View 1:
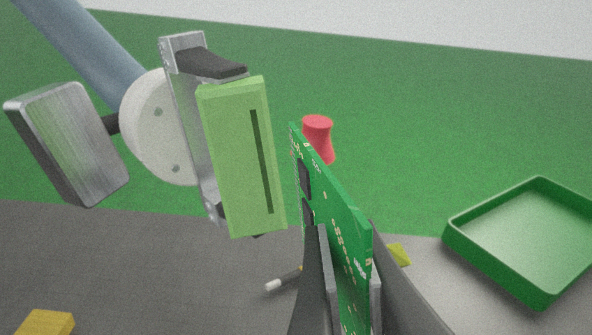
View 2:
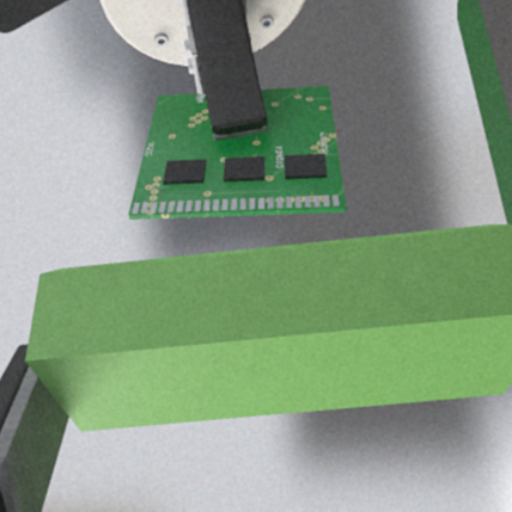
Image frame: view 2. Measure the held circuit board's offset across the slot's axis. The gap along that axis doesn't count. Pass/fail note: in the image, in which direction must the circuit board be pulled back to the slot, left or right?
Right
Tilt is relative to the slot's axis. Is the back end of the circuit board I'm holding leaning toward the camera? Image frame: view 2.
No.
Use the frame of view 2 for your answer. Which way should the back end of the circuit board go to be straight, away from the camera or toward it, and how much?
Toward the camera, 8 degrees.
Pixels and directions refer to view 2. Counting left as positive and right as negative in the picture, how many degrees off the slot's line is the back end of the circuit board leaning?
-5°
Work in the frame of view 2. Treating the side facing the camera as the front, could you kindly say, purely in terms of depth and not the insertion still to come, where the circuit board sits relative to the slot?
Behind it
